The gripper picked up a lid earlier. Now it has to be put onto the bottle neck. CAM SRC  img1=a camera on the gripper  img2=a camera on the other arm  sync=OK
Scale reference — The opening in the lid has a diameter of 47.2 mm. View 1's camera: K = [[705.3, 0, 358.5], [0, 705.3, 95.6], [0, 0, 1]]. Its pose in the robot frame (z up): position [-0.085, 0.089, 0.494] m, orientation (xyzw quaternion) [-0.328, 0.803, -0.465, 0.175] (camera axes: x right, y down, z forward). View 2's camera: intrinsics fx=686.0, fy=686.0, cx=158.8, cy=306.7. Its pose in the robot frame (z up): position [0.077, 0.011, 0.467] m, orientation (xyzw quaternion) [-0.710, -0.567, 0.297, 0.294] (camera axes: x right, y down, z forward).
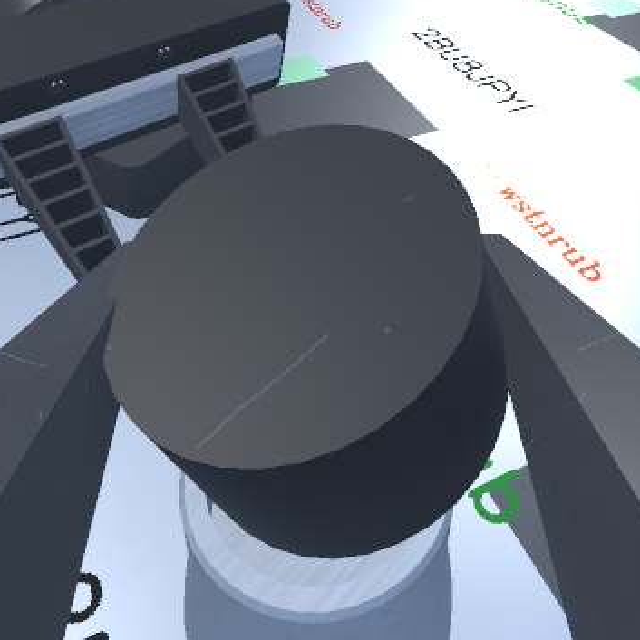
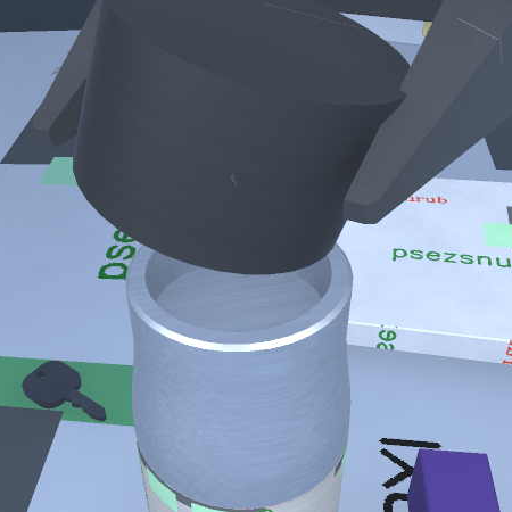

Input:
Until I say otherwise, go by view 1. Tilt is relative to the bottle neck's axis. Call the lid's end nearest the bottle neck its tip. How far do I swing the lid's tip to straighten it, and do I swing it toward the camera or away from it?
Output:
10.4°, toward the camera
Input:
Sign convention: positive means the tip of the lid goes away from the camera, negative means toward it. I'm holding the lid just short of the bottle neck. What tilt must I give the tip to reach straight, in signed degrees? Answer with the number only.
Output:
-10.4
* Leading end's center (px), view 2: [208, 187]
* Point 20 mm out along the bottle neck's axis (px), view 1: [318, 386]
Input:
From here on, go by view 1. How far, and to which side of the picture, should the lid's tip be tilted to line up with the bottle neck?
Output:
15.5° to the left
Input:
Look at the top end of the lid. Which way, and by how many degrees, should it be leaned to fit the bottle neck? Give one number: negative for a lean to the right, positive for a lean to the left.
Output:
-15.5°
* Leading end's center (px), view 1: [345, 373]
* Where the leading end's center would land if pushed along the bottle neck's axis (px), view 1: [344, 448]
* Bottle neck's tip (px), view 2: [236, 269]
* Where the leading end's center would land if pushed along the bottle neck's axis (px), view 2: [212, 269]
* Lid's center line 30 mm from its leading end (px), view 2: [260, 30]
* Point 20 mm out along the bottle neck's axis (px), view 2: [235, 184]
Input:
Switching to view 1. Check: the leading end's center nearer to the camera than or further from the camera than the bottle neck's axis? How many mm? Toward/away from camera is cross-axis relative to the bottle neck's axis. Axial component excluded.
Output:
Further, 2.6 mm
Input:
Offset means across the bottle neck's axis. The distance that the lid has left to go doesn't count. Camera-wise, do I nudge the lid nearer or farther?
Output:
nearer
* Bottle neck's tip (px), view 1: [318, 463]
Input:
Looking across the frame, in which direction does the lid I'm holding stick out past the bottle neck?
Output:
To the right.
